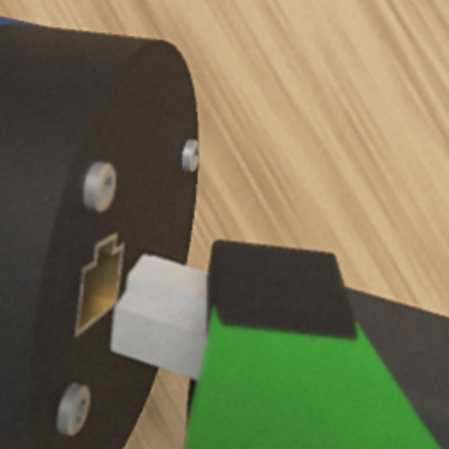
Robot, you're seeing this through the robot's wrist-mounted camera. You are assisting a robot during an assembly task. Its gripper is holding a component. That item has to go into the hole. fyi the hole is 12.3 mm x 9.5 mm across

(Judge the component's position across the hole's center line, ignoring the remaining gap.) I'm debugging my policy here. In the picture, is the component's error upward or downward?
Downward

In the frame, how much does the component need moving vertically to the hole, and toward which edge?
0.8 mm, toward the top edge

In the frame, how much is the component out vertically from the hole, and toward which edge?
0.8 mm, toward the bottom edge

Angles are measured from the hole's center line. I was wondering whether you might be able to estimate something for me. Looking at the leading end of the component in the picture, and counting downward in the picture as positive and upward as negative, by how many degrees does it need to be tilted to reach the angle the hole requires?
+5°

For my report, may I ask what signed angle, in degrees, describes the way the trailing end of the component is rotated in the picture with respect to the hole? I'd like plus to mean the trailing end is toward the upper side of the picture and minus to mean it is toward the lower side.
-5°

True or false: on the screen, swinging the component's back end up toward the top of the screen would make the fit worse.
False
